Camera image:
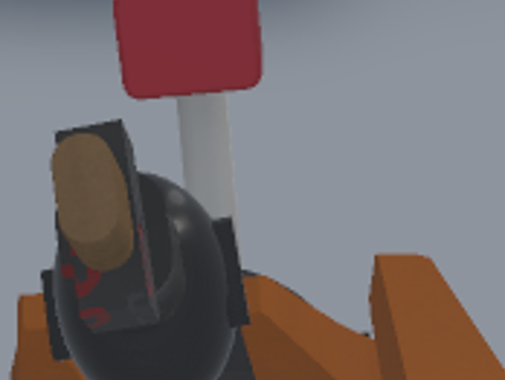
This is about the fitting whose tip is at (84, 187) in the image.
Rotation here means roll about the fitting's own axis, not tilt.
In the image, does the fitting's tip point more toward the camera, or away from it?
Toward
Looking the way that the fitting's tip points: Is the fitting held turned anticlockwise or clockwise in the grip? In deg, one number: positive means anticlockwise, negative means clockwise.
-6
